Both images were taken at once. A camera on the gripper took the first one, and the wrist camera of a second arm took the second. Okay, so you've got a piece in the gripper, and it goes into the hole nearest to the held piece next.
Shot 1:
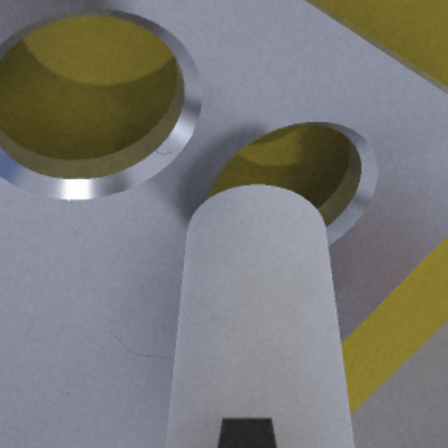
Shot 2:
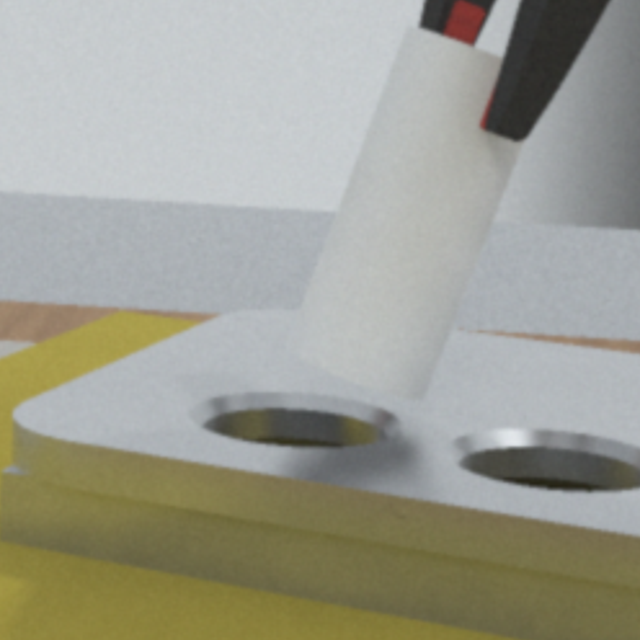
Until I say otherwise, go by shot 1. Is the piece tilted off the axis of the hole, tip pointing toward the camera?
no
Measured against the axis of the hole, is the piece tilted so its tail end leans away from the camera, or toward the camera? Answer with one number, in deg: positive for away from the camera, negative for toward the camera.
-7
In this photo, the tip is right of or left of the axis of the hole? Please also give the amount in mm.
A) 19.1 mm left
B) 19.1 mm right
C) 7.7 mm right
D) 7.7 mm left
D
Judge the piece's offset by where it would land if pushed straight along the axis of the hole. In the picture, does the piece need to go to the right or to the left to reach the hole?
It needs to go to the right.
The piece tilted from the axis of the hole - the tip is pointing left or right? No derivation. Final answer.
right
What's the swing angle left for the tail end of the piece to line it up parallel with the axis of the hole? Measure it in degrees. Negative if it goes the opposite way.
-16
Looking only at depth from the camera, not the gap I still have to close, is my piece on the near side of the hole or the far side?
It's on the near side.
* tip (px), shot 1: x=256, y=237
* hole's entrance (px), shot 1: x=292, y=198
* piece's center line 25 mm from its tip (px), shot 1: x=259, y=388
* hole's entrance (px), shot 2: x=295, y=418
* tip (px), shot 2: x=355, y=372
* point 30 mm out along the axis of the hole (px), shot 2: x=308, y=210
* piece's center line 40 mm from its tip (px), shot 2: x=456, y=106
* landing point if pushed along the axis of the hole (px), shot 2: x=352, y=417
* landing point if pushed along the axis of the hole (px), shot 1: x=243, y=207
